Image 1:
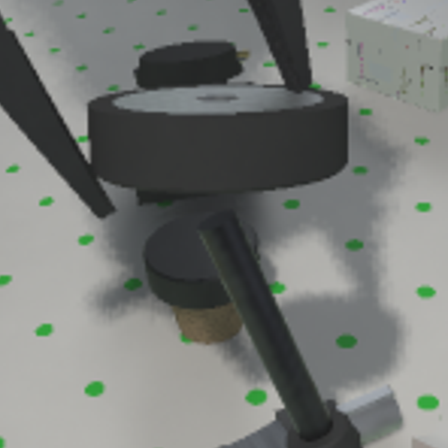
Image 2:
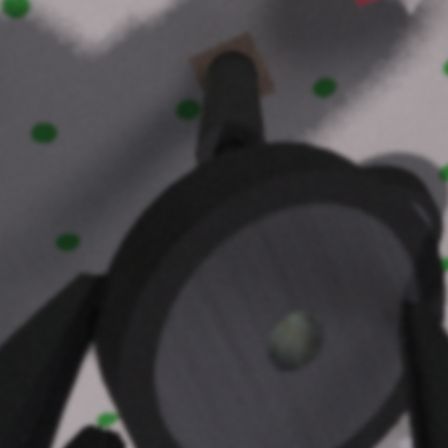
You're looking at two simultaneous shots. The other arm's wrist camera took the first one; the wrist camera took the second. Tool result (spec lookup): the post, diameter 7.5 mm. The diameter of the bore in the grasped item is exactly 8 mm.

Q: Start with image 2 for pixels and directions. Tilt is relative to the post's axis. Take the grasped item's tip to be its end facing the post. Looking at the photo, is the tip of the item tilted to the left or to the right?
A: To the left.

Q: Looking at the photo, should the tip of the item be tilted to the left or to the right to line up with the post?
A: To the right.

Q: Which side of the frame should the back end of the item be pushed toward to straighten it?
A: Left

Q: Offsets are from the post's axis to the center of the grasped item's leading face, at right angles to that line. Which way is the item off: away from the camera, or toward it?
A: away

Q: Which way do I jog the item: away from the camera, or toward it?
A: toward

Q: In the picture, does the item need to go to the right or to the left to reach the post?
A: It needs to go to the left.

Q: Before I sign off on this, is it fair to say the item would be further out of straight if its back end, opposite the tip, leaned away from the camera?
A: Yes

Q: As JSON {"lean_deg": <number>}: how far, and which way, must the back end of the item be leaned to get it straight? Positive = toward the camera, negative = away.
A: {"lean_deg": 5.7}

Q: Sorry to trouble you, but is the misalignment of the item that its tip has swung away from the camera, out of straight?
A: No
